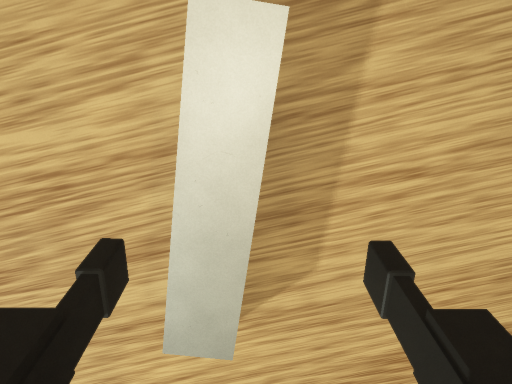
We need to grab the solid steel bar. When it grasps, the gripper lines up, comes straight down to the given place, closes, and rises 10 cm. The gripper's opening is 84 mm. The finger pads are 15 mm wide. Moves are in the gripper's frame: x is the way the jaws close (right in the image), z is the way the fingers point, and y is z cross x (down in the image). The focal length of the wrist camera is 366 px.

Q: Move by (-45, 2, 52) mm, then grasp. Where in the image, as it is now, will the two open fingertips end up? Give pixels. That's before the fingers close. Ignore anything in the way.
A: (68, 205) and (242, 207)

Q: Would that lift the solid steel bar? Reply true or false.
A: false
